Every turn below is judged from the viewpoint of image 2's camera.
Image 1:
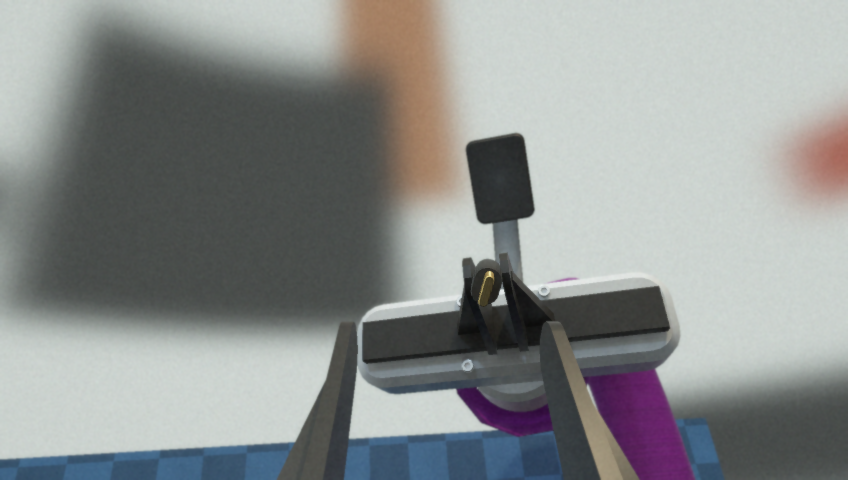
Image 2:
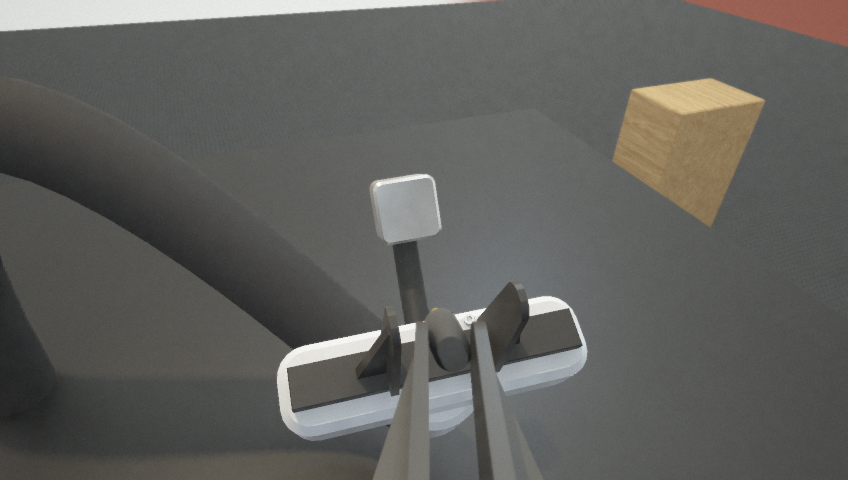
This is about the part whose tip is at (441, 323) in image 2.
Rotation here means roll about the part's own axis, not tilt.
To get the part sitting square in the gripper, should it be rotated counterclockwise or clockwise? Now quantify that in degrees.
clockwise, 24°
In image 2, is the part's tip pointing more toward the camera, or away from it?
away
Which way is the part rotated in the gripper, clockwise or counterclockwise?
counterclockwise
